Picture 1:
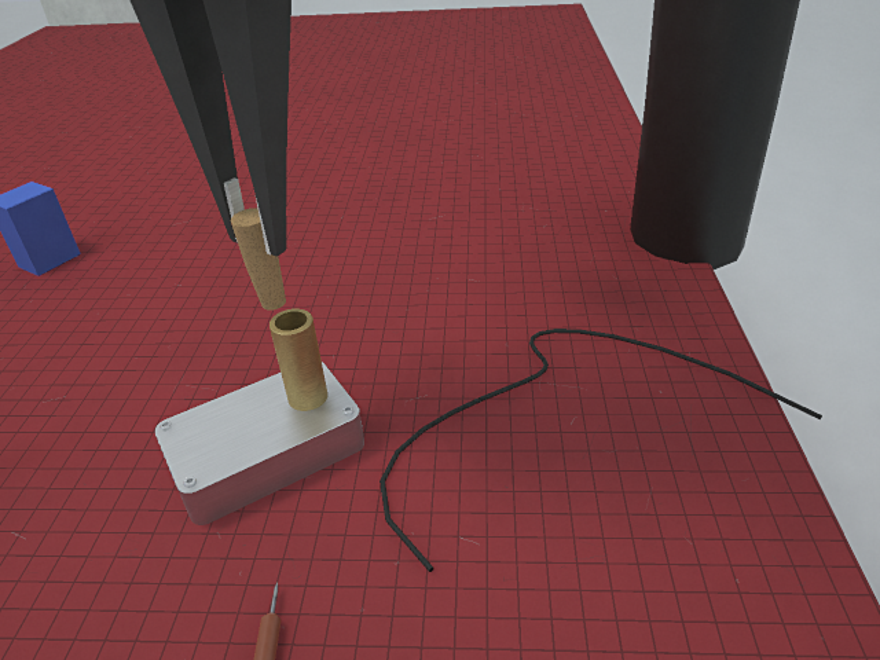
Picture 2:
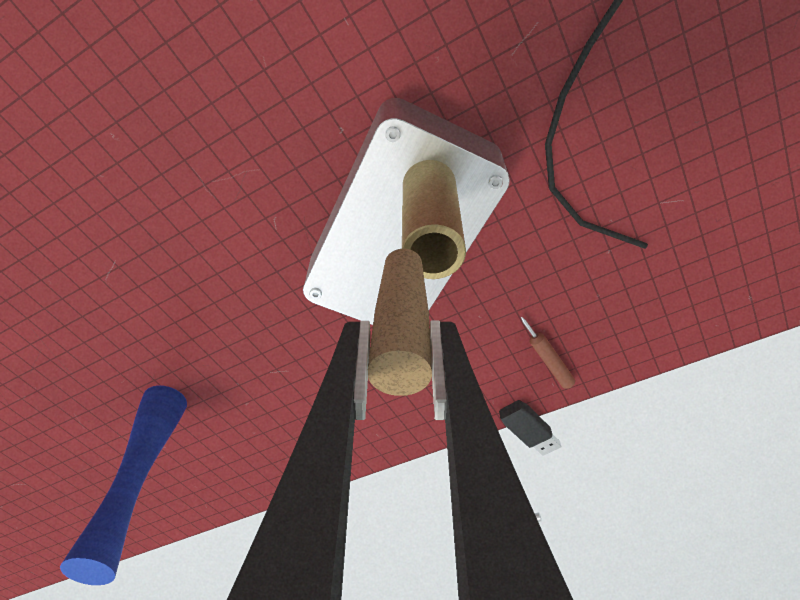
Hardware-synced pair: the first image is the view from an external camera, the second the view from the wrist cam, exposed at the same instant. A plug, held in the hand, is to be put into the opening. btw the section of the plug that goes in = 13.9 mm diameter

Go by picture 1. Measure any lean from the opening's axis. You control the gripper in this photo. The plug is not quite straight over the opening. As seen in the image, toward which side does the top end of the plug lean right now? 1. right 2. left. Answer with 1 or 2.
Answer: 2
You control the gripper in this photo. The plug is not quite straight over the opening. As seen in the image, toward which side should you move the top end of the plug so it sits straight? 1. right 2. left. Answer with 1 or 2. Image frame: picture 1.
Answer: 1
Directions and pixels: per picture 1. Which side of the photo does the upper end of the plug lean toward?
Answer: The left.
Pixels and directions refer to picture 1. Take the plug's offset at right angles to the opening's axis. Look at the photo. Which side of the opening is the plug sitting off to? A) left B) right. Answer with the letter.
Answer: A
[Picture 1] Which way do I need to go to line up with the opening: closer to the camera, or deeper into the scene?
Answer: Closer to the camera.
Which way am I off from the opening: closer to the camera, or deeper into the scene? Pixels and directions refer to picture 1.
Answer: Deeper into the scene.
